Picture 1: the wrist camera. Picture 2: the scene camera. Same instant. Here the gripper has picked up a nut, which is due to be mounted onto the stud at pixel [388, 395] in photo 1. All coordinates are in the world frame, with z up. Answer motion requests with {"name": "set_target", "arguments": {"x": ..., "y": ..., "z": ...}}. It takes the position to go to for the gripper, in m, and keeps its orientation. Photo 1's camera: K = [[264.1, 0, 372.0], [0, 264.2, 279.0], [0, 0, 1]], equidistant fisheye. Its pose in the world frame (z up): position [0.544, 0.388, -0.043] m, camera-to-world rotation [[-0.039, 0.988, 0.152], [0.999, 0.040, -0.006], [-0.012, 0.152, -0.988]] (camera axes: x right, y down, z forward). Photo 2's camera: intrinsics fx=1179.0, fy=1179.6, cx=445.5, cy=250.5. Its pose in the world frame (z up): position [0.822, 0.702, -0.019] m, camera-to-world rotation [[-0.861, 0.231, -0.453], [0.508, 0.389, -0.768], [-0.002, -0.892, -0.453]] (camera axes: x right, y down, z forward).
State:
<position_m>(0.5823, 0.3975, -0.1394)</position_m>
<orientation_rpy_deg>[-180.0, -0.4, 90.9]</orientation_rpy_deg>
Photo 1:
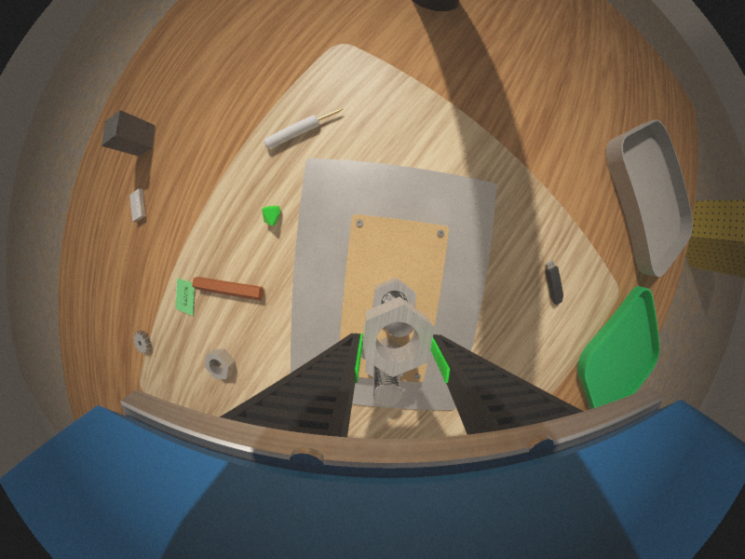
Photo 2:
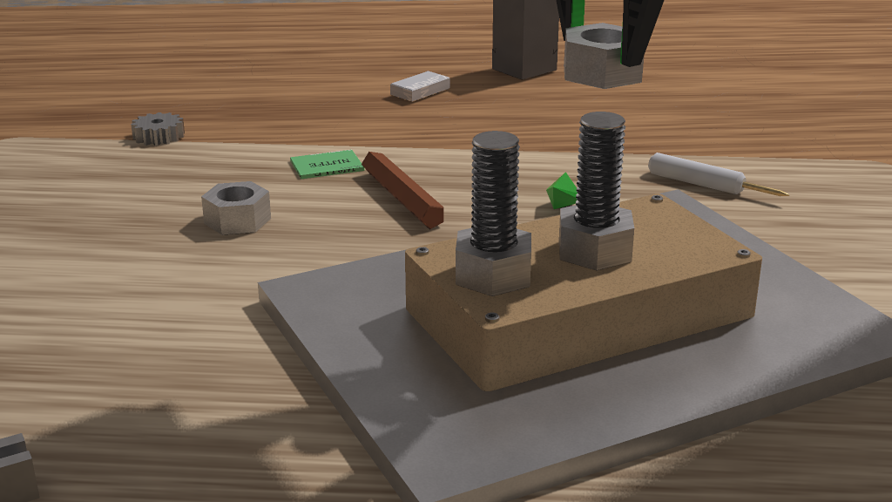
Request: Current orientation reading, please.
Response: [-180.0, -0.4, 90.9]
